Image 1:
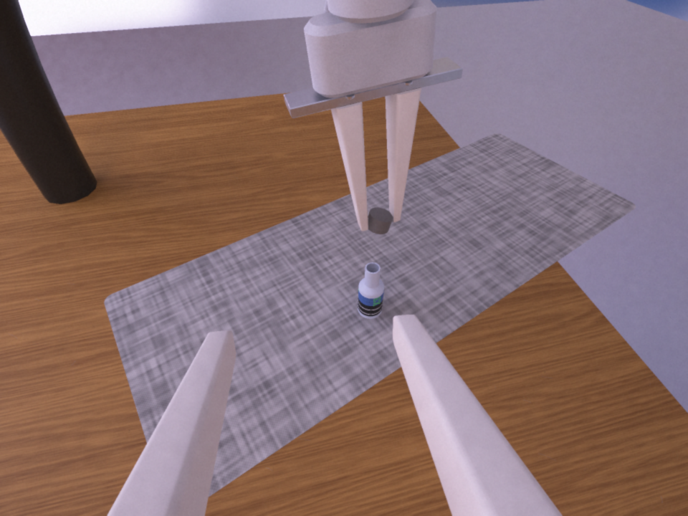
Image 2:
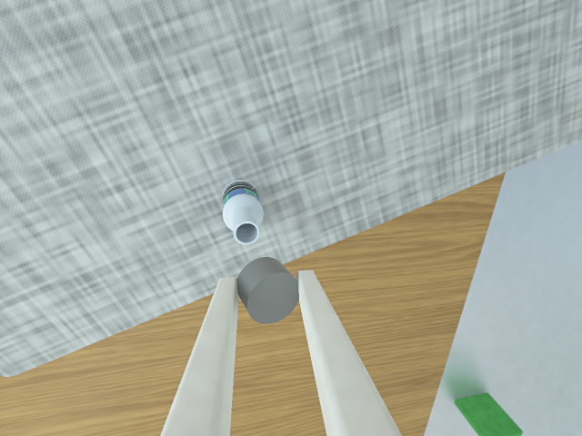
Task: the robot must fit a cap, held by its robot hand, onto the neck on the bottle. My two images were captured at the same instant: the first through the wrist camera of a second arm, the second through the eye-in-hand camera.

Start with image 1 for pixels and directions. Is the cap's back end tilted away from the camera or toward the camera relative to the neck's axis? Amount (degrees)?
7° away
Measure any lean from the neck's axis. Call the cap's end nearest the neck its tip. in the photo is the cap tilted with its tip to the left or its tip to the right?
left
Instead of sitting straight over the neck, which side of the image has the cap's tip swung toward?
Left
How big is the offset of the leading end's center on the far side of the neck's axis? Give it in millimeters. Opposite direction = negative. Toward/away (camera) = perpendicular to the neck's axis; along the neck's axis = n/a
2.5
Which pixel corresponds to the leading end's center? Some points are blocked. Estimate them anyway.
(377, 227)
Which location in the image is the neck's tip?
(372, 267)
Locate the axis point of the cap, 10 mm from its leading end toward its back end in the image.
(380, 216)
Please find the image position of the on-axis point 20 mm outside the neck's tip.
(373, 251)
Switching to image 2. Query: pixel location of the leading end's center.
(261, 280)
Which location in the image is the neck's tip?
(246, 233)
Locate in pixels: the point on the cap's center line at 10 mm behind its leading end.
(272, 295)
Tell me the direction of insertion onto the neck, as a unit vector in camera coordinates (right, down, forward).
[-0.21, -0.38, 0.90]
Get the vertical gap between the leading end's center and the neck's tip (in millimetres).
44.8
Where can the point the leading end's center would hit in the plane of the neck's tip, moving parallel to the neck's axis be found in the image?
(250, 229)
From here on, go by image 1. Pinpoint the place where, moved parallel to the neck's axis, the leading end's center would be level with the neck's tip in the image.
(374, 265)
